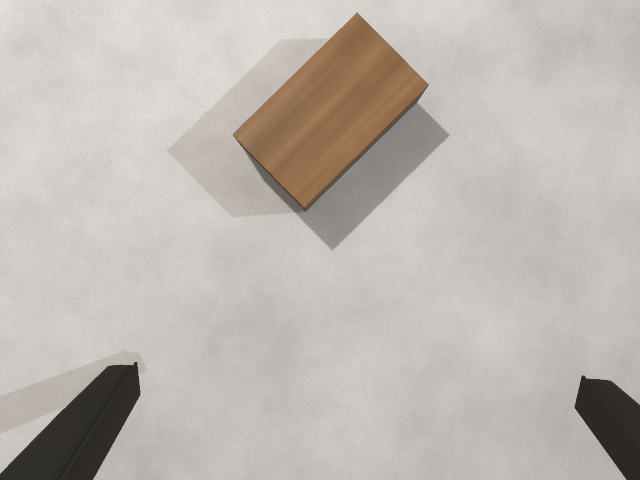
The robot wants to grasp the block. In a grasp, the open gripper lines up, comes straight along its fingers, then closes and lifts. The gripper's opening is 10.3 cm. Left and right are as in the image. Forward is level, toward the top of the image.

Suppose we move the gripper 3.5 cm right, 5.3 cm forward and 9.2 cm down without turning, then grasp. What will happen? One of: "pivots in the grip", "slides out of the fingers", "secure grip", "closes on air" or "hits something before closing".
hits something before closing
